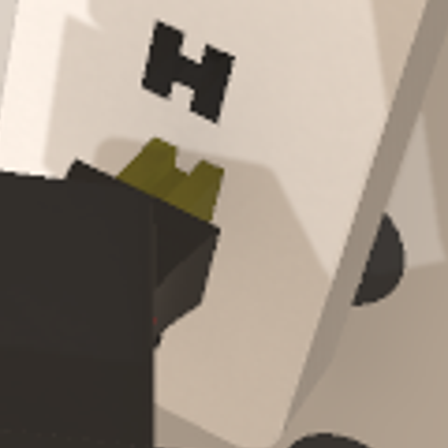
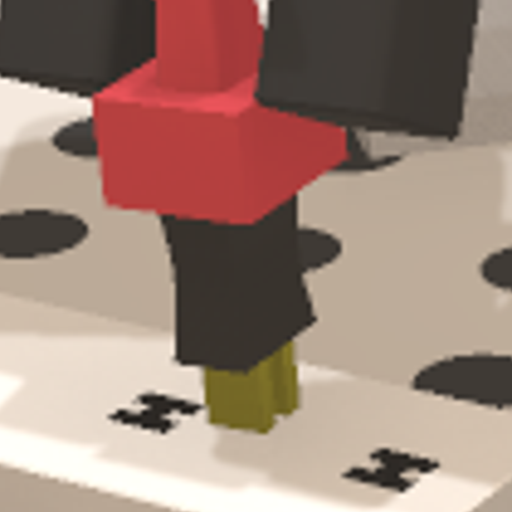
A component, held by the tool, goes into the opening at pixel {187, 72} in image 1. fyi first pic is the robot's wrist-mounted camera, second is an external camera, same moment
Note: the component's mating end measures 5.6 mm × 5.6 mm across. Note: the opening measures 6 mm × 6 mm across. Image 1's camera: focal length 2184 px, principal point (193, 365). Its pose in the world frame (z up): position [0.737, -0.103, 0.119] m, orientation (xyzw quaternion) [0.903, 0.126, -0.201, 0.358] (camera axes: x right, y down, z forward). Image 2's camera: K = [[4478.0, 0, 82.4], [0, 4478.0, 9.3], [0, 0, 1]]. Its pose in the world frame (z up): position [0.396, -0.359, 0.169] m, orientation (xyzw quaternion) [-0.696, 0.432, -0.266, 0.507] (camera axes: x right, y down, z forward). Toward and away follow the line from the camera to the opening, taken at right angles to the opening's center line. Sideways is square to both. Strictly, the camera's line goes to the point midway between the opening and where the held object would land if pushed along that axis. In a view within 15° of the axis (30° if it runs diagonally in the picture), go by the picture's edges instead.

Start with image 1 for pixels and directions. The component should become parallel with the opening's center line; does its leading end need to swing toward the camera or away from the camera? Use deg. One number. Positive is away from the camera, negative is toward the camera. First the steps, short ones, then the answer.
If it were straight, the component would be seen about 45° from end-on
It's seen about 42° from end-on
Its tail end leans 45 - 42 = 3° toward the camera, so its leading end points away from the camera
Final answer: -3
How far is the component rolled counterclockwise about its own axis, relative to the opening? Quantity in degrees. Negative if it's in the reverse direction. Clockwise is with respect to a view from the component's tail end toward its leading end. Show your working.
Across its leading end, its midline runs from (148, 166) to (218, 199)
Matched to the opening, that would run from (149, 165) to (218, 200)
So it's rolled about 2° counterclockwise
Final answer: 2
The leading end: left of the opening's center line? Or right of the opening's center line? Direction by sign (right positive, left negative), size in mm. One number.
4.8
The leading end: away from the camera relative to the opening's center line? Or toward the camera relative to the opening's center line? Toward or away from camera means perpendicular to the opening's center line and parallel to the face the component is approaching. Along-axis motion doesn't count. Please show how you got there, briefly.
Image 1: leading end at (183, 182), opening at (187, 72)
Image 2: leading end at (254, 416), opening at (156, 412)
Let g be the gap along the axis, d the offset away from image 1's camera, and s the offset to the right in image 1
s ≈ 4.8 mm
In image 1 it looks 5.8 mm out along the axis: 0.68 g + 0.73 d - 0.02 s = 5.8
In image 2 it looks -0.9 mm out along the axis: 0.9 g - 0.36 d + 0.23 s = -0.9
Solving: g = 0.7 mm, d = 7.4 mm
Final answer: Away
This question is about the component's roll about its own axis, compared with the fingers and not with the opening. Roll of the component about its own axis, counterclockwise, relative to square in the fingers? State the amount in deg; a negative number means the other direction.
0
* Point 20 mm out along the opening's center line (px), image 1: (38, 238)
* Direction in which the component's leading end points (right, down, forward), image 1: [0.45, -0.55, 0.70]
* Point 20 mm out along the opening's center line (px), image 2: (141, 189)
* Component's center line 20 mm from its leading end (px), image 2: (228, 190)
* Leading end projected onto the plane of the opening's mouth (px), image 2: (255, 424)
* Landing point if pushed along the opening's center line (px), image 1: (188, 177)
